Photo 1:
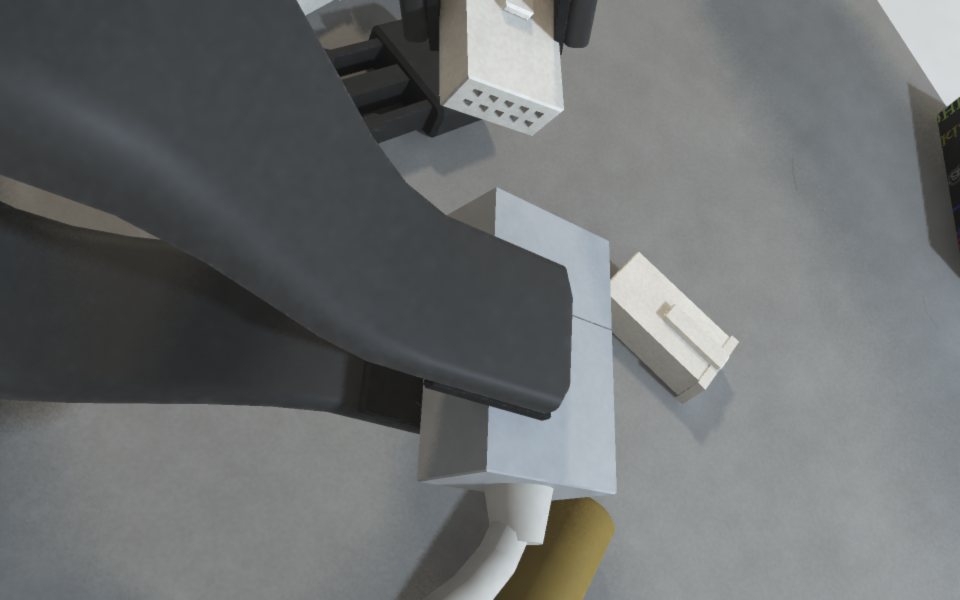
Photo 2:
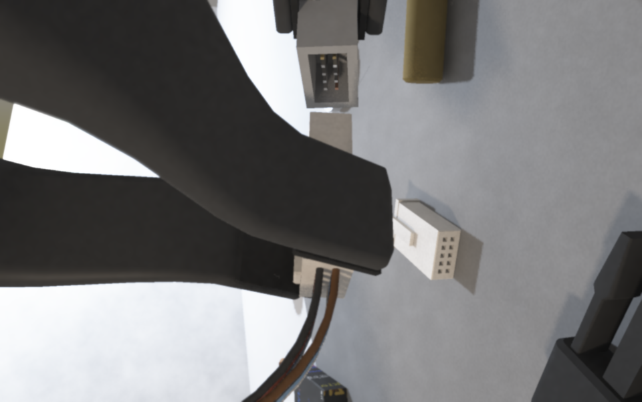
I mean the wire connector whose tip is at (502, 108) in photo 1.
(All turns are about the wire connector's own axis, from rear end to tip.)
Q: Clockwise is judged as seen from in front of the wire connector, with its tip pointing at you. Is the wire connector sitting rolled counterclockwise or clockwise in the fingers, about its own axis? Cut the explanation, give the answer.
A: clockwise

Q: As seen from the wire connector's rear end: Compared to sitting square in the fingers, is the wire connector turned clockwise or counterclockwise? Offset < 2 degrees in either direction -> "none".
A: counterclockwise

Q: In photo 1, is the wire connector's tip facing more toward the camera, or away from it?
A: toward
